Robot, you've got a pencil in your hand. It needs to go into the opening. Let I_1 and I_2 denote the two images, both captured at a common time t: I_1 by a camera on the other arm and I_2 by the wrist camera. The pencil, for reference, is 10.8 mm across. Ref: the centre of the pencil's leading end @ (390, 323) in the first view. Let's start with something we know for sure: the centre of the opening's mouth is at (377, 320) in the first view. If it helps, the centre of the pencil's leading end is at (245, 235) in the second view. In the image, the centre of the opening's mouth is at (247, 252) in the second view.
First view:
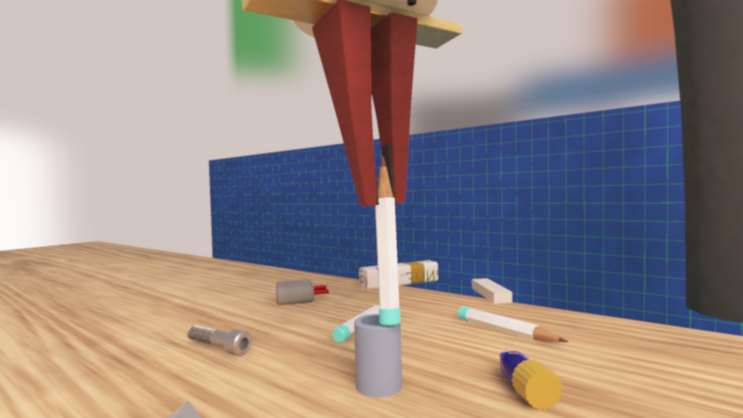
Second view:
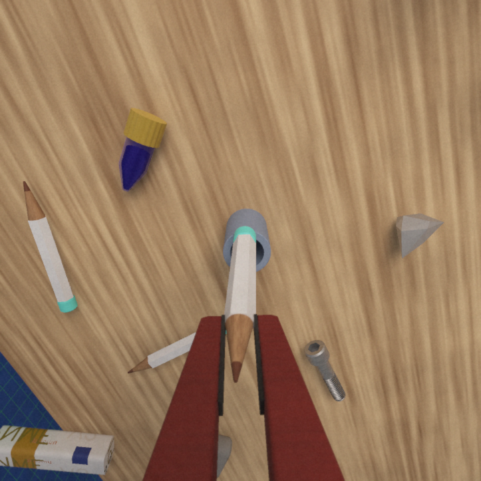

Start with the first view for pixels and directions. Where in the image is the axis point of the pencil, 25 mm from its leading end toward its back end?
(387, 274)
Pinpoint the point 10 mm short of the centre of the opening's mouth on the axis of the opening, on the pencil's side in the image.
(376, 301)
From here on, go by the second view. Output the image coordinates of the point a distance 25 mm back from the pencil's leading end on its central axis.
(243, 261)
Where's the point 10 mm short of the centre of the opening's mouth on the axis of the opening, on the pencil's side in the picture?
(247, 261)
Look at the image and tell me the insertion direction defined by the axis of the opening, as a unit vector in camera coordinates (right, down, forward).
[0.01, -0.40, 0.92]
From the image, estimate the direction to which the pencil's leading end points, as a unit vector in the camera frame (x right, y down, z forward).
[0.04, -0.47, 0.88]
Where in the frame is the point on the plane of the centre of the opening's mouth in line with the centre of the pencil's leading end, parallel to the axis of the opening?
(245, 234)
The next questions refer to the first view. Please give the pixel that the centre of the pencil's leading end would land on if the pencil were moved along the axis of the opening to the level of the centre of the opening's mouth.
(390, 324)
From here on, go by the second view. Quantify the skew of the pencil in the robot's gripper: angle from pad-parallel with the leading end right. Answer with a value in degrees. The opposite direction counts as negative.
3
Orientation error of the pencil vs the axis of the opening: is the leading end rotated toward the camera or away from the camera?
Toward
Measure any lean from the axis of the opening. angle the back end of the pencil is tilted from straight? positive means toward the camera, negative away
-5°
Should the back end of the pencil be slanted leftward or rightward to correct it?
It should be slanted rightward.
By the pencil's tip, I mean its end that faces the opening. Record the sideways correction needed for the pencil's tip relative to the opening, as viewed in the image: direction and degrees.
Left, 2°
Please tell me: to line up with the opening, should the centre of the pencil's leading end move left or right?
Right
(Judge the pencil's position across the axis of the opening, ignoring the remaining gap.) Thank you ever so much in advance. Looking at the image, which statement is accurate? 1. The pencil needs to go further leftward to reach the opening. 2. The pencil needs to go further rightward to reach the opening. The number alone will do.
2
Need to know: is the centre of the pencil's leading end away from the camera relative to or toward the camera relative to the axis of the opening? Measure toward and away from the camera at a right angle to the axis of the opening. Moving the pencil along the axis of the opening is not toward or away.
Toward
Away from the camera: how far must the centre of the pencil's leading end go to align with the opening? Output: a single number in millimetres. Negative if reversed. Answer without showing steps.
10.2
